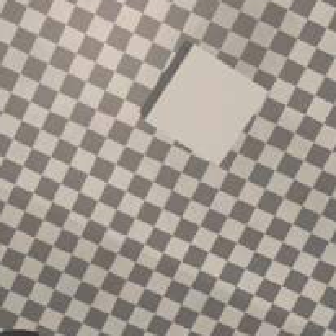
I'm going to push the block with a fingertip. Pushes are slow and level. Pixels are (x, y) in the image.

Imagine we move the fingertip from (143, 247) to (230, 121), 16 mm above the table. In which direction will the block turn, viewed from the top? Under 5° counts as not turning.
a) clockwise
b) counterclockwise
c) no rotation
b
